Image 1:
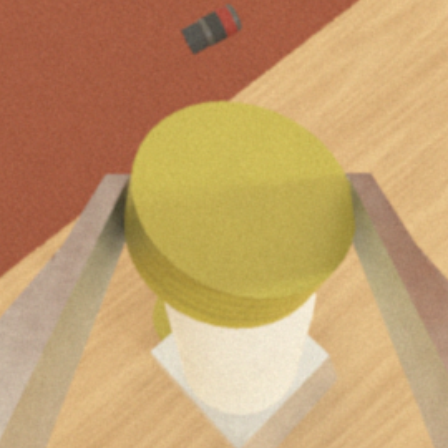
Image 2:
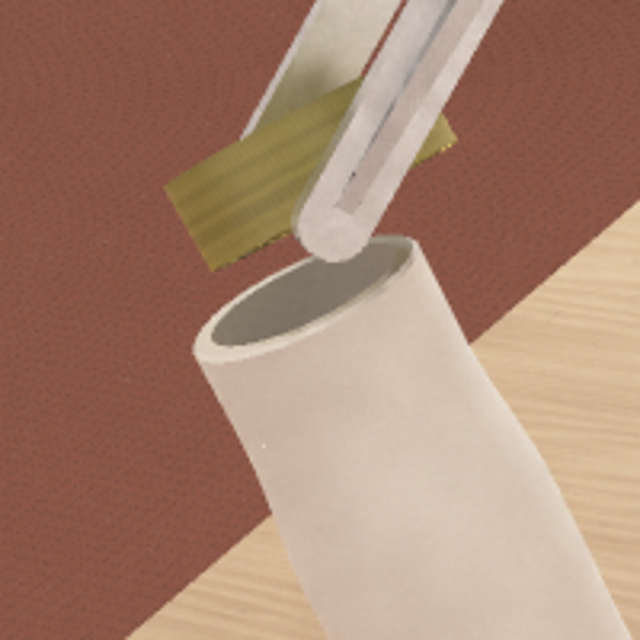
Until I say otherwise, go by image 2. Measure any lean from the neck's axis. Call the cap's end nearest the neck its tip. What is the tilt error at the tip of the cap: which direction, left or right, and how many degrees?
Right, 2°

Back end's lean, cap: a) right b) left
b

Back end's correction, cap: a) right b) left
a

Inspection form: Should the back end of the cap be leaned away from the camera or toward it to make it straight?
The back end should be leaned 15° toward the camera.

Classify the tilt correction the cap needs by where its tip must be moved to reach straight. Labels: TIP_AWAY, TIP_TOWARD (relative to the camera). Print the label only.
TIP_AWAY

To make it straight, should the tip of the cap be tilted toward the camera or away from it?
The tip should be tilted 15° away from the camera.

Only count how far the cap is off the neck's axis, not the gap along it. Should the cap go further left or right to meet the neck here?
left
